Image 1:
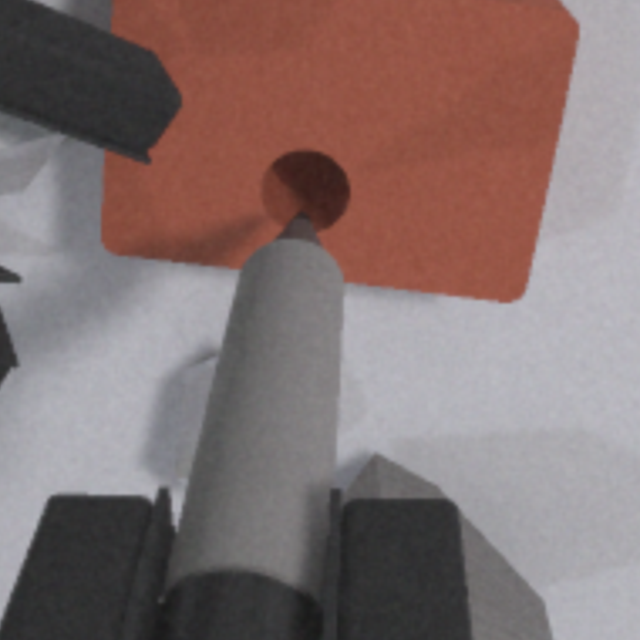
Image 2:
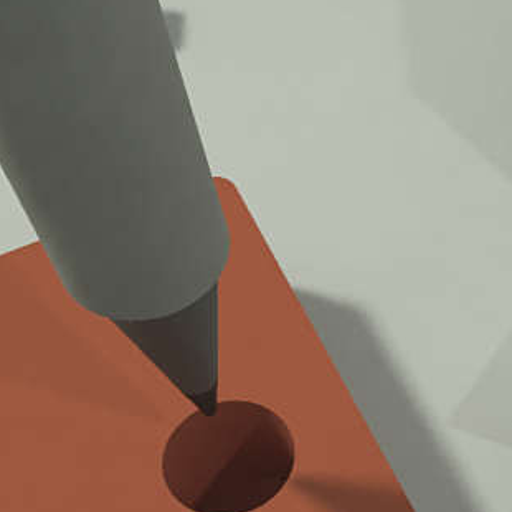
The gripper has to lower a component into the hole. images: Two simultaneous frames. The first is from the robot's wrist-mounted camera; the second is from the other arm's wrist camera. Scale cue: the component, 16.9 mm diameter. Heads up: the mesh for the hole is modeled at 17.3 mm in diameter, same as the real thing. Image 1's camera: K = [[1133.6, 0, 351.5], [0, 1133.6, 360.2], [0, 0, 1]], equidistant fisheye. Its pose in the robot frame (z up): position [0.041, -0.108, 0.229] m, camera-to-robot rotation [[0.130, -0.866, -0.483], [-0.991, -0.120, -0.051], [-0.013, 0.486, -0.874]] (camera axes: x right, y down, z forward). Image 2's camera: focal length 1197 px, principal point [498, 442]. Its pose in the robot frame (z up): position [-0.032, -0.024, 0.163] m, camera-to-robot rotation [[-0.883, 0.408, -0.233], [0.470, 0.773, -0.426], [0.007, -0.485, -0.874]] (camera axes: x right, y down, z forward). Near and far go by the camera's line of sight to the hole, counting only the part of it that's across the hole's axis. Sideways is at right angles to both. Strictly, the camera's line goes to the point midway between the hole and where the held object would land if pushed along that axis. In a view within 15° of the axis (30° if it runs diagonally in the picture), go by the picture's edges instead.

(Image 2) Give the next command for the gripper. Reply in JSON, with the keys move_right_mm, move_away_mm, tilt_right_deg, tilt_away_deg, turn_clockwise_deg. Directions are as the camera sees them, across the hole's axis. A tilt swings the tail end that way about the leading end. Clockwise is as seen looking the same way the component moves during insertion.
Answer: {"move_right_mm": 0.0, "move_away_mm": -0.1, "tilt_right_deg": 0, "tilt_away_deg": 0, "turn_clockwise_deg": 0}
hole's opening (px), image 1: [305, 192]
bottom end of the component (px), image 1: [302, 215]
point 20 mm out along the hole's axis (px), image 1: [299, 231]
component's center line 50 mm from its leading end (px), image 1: [282, 343]
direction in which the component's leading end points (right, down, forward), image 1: [0.02, -0.48, 0.88]
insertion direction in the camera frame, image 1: [0.01, -0.49, 0.87]
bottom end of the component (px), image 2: [210, 410]
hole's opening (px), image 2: [228, 457]
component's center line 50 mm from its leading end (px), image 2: [89, 116]
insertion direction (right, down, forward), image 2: [-0.01, 0.49, 0.87]
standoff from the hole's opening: 12 mm
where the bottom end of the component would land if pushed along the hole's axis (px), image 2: [228, 456]
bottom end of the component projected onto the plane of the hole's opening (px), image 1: [305, 192]
